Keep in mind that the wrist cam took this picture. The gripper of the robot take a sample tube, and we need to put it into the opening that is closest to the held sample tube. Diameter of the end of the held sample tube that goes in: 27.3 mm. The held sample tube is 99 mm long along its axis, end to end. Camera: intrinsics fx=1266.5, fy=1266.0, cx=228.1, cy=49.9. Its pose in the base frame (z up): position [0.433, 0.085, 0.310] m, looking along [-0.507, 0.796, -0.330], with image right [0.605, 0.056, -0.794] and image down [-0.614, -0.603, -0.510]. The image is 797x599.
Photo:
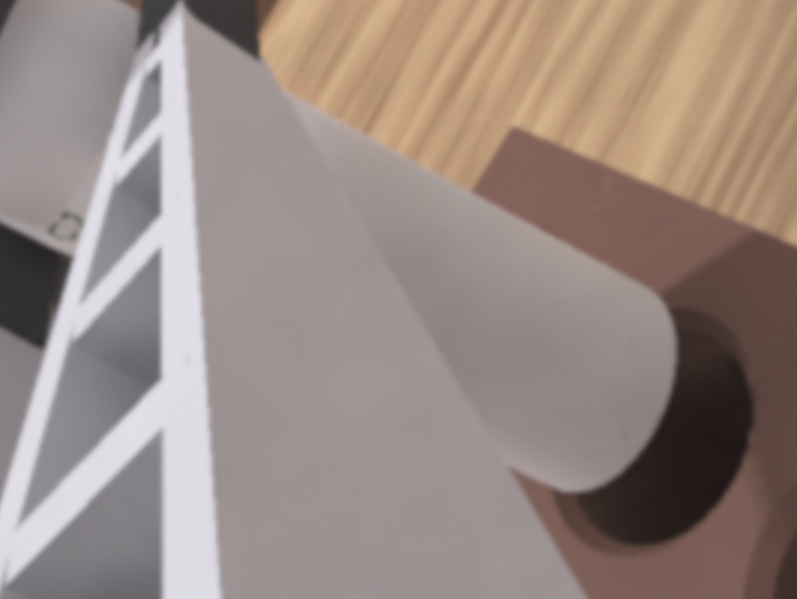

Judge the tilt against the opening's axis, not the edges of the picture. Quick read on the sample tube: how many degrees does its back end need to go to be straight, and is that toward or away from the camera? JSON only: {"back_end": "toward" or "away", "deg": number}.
{"back_end": "toward", "deg": 5}
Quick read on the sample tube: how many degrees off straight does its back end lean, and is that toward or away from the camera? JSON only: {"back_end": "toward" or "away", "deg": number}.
{"back_end": "away", "deg": 5}
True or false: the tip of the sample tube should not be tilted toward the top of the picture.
True
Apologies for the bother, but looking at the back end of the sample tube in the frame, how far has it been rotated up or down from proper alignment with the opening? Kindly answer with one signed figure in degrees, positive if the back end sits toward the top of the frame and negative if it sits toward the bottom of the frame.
-4°
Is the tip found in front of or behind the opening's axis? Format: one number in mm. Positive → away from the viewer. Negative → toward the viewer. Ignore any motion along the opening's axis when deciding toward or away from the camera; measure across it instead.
3
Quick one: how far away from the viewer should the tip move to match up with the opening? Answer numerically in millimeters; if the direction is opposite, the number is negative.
-3
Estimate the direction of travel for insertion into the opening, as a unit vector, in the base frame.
[0.00, 0.00, -1.00]
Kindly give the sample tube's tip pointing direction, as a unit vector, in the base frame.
[0.10, -0.03, -0.99]
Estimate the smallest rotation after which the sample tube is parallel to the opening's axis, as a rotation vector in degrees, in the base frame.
[2, 6, 0]
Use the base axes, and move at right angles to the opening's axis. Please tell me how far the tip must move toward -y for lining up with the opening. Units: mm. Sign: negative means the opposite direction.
3
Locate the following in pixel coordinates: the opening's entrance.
[644, 426]
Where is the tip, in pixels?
[601, 387]
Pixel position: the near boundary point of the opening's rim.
[722, 474]
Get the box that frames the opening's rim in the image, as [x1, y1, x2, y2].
[560, 322, 741, 539]
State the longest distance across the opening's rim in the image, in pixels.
227 px
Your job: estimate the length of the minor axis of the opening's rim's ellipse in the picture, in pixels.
168 px
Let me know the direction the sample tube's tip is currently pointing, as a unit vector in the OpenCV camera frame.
[0.85, 0.46, 0.25]
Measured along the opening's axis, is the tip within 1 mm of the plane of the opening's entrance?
No
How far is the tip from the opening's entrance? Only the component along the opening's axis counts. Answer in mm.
6 mm
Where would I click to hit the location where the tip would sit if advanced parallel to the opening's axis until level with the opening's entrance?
[634, 407]
